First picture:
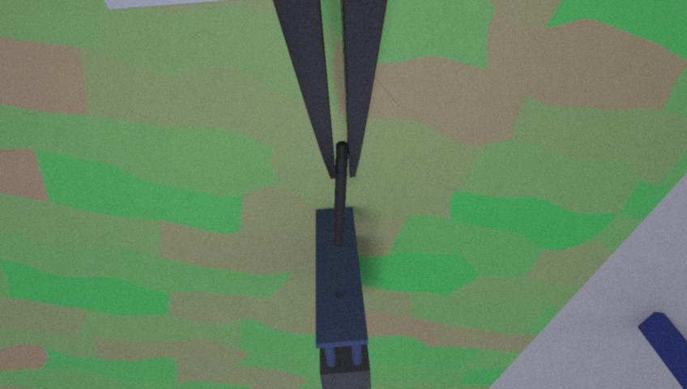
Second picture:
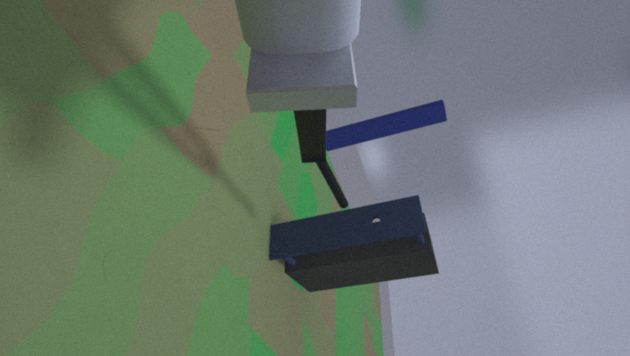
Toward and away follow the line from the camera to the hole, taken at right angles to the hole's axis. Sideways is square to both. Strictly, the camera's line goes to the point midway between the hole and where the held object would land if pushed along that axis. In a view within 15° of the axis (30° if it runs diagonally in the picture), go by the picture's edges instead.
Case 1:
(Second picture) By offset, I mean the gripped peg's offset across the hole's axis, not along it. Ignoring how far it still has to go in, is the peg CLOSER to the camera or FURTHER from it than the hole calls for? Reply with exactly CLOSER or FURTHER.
FURTHER

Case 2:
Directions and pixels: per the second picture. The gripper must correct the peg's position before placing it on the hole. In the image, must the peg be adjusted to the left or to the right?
To the right

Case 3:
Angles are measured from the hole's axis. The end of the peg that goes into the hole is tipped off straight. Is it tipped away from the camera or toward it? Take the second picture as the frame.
toward

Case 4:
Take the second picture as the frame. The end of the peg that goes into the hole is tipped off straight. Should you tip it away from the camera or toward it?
away

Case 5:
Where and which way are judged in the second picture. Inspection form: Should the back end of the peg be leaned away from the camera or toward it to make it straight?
The back end should be leaned 5° toward the camera.
